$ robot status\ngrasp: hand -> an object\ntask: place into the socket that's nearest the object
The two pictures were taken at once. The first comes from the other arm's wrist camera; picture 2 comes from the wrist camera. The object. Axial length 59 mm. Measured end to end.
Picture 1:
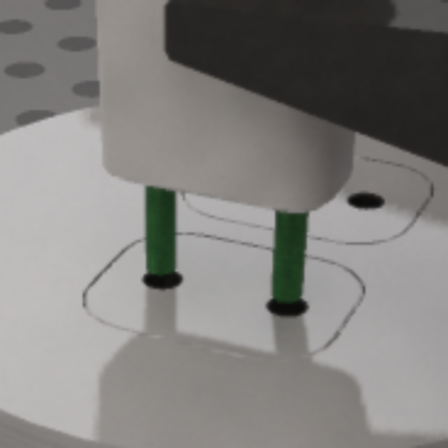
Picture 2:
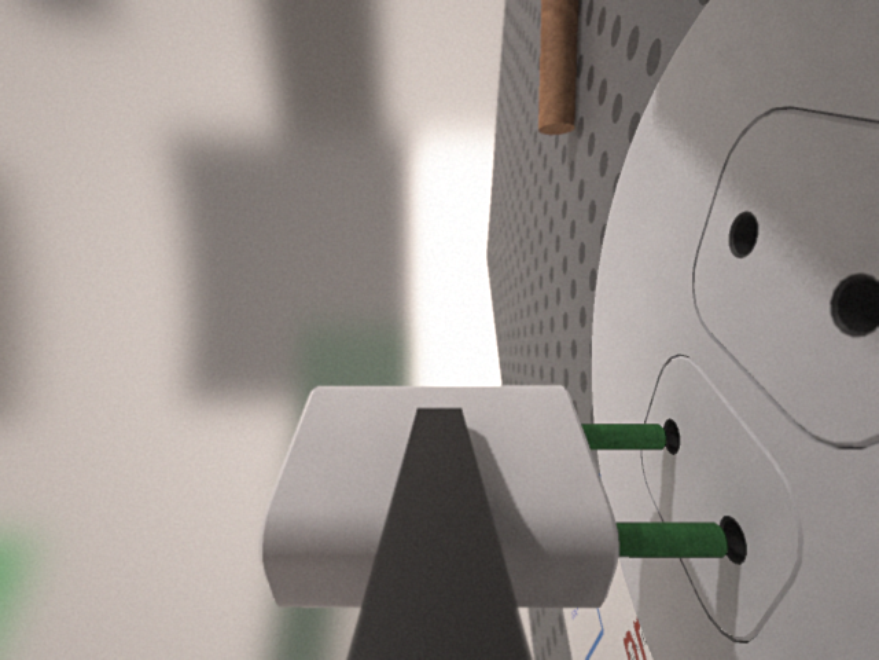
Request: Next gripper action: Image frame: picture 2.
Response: It's lined up and straight, so guide it straight in.
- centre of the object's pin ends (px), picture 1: [222, 283]
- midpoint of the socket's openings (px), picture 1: [224, 292]
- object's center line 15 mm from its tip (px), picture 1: [225, 180]
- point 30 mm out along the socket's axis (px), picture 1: [230, 73]
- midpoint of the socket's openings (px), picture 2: [698, 482]
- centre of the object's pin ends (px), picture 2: [687, 482]
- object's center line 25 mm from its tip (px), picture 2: [521, 482]
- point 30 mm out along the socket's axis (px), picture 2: [497, 480]
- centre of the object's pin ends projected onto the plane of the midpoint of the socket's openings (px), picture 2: [697, 482]
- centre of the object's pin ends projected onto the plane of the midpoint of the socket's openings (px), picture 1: [222, 293]
